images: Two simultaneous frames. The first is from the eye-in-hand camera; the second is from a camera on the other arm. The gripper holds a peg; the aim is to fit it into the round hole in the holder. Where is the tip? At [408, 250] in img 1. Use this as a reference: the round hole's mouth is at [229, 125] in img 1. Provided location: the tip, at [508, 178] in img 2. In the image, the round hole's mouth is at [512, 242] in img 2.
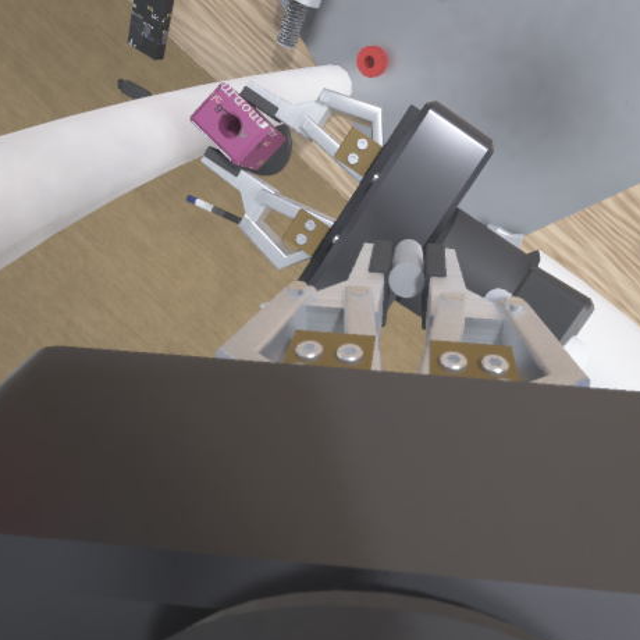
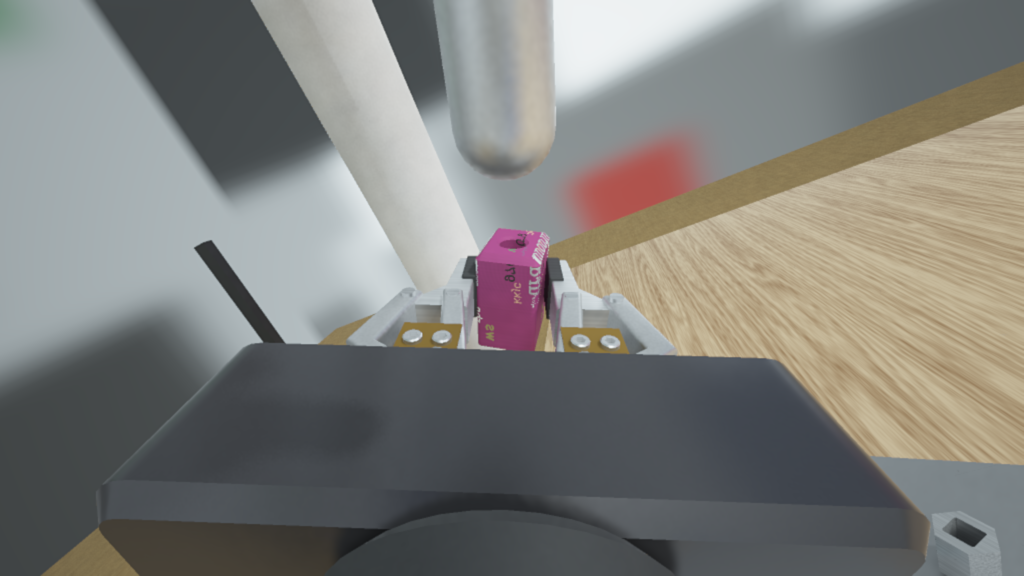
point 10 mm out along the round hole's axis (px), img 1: [222, 122]
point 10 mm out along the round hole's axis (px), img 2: [513, 217]
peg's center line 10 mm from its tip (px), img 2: [499, 70]
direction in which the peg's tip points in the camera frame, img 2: [0.09, 0.88, 0.46]
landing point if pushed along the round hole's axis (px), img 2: [503, 464]
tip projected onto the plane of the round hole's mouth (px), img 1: [402, 241]

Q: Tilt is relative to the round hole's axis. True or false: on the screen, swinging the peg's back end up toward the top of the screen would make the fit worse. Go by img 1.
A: False

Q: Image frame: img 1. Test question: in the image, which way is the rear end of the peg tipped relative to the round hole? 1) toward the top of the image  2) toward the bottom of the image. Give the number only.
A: 2

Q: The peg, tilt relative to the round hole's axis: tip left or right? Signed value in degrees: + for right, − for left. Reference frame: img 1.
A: 4

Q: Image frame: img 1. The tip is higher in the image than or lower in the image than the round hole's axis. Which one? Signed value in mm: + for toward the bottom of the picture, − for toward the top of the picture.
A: 52.9

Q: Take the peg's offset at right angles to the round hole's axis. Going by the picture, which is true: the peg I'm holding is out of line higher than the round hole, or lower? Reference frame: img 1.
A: lower

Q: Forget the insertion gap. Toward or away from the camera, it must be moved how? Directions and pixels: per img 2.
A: Away from the camera

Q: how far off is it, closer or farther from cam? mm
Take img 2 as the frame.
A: closer, 95.3 mm

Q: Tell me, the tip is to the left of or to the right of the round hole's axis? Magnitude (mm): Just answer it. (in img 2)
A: left, 1.0 mm
